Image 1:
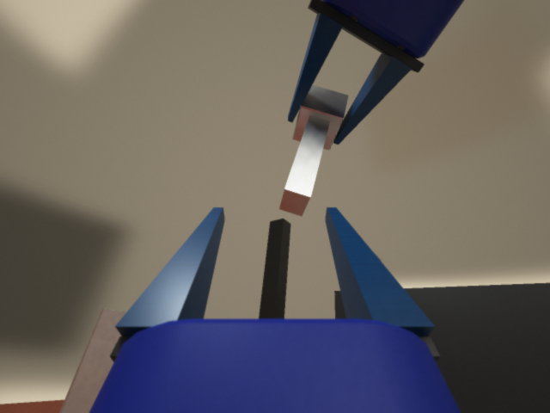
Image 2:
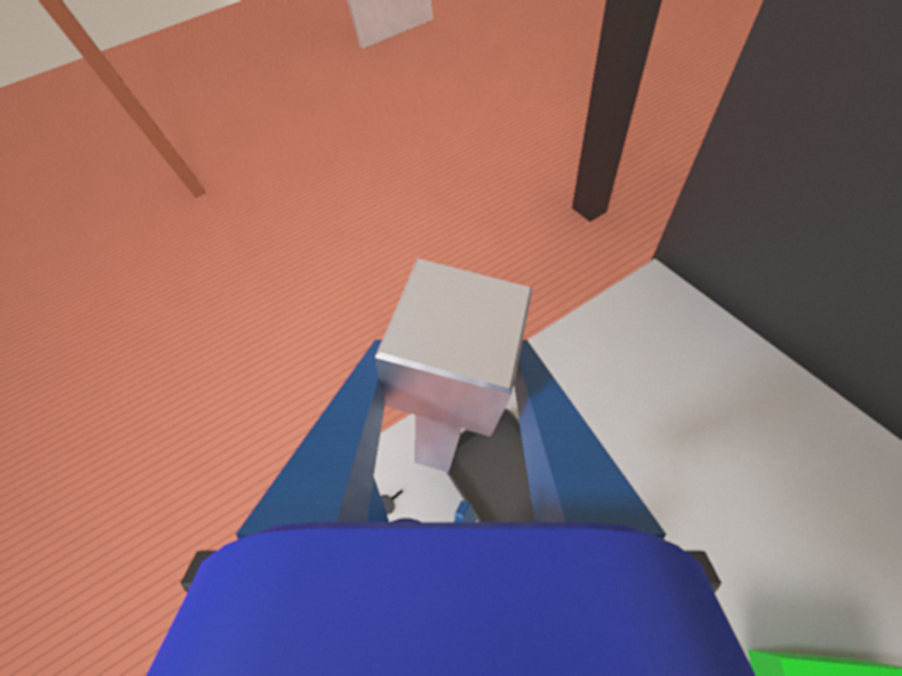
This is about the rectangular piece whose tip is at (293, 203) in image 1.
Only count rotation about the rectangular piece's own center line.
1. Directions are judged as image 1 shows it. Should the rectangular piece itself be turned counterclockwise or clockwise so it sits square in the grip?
clockwise

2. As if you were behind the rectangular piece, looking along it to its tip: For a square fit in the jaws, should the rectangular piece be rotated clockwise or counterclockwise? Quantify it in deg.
counterclockwise, 15°

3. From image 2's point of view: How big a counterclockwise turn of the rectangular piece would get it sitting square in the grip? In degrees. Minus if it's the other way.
15
